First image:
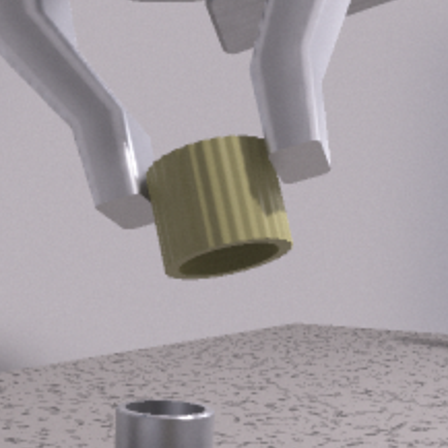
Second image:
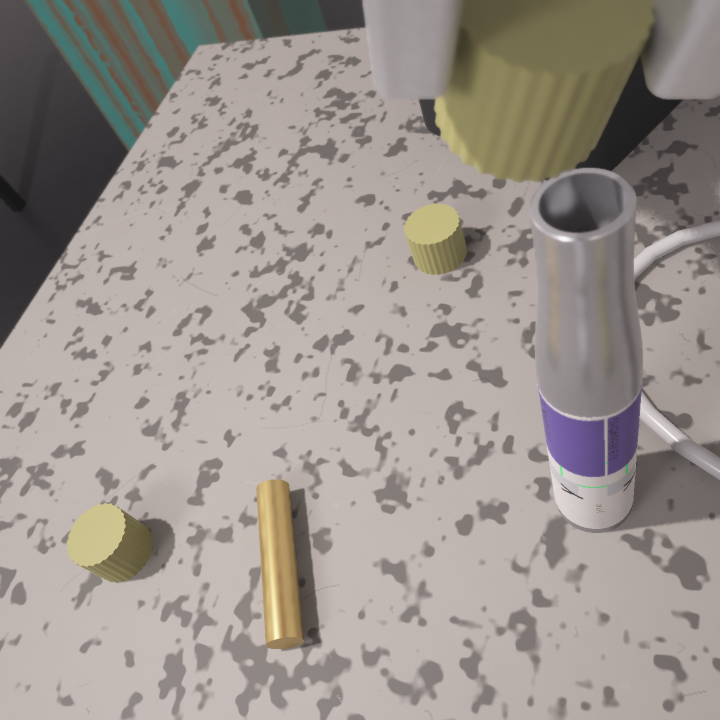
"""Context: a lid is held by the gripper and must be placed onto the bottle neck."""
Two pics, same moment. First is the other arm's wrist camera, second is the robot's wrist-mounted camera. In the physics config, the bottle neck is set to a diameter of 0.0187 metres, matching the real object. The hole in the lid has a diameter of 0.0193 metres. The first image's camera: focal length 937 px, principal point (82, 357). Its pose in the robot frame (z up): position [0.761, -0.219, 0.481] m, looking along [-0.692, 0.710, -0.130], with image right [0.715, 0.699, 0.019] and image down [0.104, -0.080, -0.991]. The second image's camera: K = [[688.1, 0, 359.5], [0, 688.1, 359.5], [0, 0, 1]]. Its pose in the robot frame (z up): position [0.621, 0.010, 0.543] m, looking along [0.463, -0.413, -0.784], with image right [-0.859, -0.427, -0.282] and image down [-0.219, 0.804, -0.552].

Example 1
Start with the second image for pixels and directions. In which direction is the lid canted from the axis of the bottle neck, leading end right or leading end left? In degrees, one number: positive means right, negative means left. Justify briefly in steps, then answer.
Leading end at (517, 113)
10 mm back along its center line: (533, 60)
If it were straight, that would be at (510, 52)
The difference has a component of 22.9 px right
At about 7.72 px/mm, that's 22.9 / 7.72 = 3.0 mm
Its top leans asin(3.0 / 10) = 17° that way, so its leading end points left
So: -17
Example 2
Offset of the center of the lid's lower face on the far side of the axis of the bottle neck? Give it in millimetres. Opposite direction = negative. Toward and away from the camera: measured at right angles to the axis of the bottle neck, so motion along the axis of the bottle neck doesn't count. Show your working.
The second image: leading end at (517, 113), bottle neck at (581, 202)
The first image: leading end at (228, 260), bottle neck at (165, 407)
Let g be the gap along the axis, d the offset away from the second image's camera, and s the offset to the right in the second image
s ≈ -8.8 mm
In the second image it looks 13.7 mm out along the axis: 0.72 g + 0.7 d + 0.03 s = 13.7
In the first image it looks 28.4 mm out along the axis: 0.98 g - 0.17 d + 0.06 s = 28.4
Solving: g = 28.0 mm, d = -8.8 mm
So: -8.8
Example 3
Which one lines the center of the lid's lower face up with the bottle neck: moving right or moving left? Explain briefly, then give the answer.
Leading end at (517, 113), bottle neck at (581, 202)
Gap along the axis ≈ 27.9 mm
Pushed straight on, it lands at (533, 243)
Its miss has a component of 51.1 px left
Scale that way ≈ 5.78 px/mm
Offset = 51.1 / 5.78 = 8.8 mm
So: right
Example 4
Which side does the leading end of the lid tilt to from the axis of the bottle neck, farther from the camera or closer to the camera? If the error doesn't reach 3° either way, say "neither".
farther
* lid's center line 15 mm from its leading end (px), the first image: (212, 185)
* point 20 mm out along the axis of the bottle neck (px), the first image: (168, 302)
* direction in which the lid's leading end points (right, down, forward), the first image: [0.17, 0.97, -0.17]
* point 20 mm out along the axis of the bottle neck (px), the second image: (577, 110)
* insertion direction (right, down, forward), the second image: [0.28, 0.55, 0.78]
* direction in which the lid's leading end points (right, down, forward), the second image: [0.00, 0.38, 0.93]
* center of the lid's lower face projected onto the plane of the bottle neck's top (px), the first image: (222, 404)
